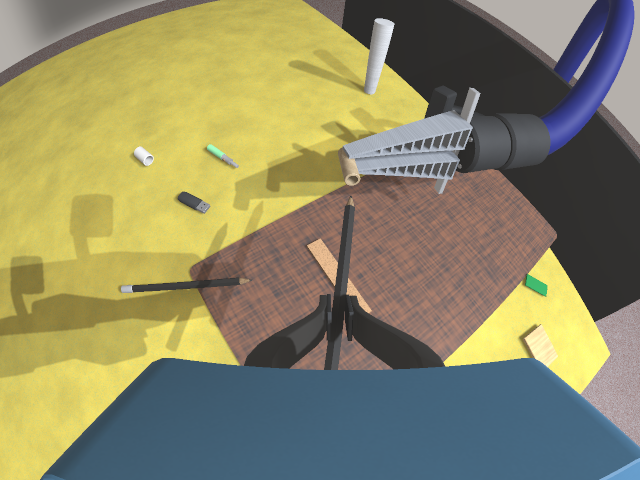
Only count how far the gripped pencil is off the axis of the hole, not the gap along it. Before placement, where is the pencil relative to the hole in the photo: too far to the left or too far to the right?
It's too far to the left.
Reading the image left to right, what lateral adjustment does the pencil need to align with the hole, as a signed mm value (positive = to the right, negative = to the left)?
+4.0 mm
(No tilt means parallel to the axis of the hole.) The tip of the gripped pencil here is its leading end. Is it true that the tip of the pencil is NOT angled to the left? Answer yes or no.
yes
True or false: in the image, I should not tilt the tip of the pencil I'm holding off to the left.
False
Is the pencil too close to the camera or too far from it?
Too close
